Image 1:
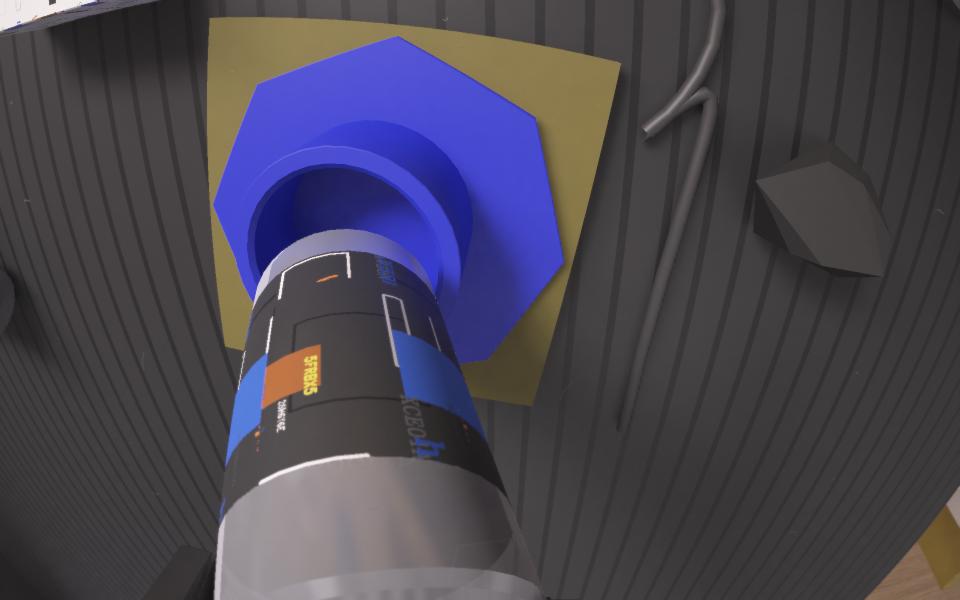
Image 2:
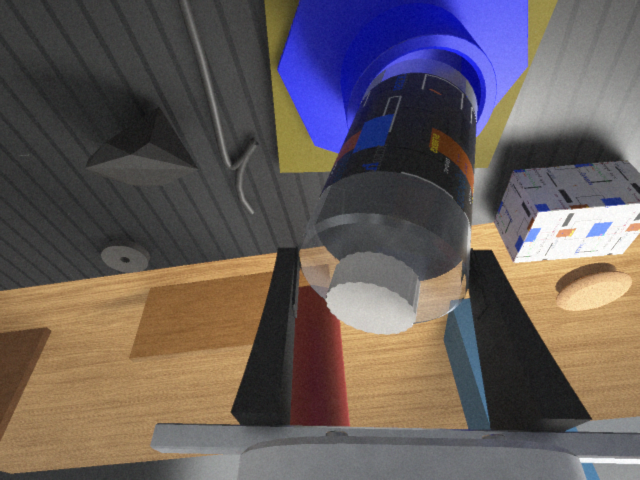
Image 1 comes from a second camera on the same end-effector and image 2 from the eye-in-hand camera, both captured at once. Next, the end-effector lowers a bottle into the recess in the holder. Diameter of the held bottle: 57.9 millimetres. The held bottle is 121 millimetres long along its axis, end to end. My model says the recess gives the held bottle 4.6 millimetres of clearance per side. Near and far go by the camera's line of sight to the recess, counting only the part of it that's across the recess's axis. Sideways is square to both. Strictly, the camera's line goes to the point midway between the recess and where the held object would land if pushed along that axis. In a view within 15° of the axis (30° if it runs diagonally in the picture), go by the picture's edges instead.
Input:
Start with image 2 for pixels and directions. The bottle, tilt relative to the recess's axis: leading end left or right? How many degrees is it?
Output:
16.7° right
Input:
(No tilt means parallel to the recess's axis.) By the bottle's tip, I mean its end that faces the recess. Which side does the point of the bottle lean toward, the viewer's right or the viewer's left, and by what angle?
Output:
The viewer's right, 16.7°
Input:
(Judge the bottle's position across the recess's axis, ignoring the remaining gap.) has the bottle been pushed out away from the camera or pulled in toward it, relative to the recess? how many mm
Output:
pulled in toward the camera, 9.8 mm
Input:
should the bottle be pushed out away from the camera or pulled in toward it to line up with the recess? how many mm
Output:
pushed out away from the camera, 9.8 mm
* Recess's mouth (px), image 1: [339, 265]
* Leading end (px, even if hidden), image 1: [344, 310]
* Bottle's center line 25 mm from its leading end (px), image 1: [347, 358]
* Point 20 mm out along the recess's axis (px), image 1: [320, 294]
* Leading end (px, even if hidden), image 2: [417, 114]
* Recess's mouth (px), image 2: [420, 112]
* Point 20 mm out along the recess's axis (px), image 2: [428, 132]
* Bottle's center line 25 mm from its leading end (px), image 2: [410, 141]
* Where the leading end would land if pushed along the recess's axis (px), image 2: [411, 99]
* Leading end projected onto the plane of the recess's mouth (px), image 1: [357, 288]
